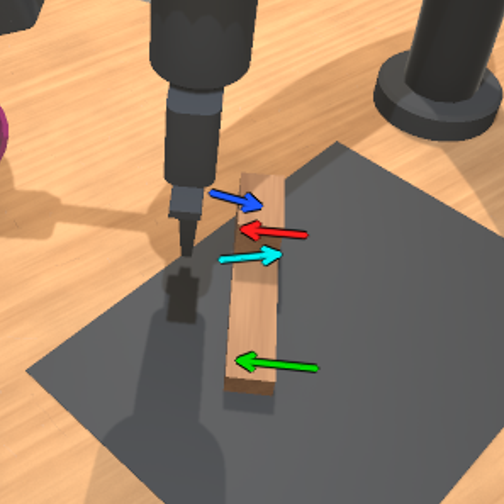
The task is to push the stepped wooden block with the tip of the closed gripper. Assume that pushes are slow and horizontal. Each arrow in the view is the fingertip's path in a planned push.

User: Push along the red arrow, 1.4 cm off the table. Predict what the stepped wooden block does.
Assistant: It slides, and turns counterclockwise by about 20° (seen from above).
